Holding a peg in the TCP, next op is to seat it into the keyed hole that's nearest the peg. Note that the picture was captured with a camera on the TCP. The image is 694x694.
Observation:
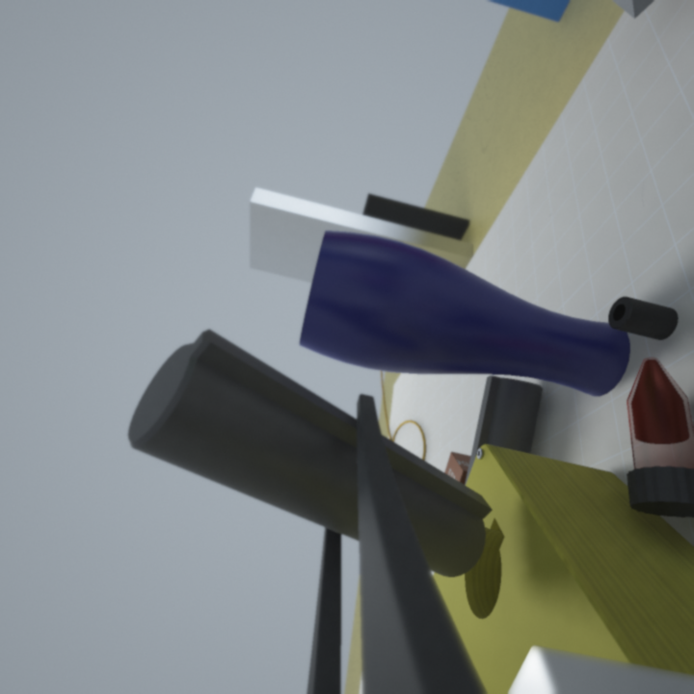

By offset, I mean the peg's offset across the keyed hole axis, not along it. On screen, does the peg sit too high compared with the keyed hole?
Yes
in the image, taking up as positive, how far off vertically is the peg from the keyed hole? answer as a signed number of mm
+9.8 mm
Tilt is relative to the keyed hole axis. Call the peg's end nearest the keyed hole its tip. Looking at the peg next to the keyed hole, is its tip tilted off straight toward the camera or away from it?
Its tip is tilted off away from the camera.
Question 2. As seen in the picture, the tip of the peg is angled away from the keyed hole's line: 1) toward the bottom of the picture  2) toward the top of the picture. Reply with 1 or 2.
1
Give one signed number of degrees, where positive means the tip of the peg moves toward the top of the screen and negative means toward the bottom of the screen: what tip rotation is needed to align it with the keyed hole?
8
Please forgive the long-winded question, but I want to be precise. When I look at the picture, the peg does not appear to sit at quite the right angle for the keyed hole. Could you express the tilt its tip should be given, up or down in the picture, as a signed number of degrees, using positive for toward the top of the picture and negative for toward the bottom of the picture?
+8°
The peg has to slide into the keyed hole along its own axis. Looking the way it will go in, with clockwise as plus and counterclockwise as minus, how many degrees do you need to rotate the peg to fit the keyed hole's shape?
-3°
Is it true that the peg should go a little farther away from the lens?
Yes
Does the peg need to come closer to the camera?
No.
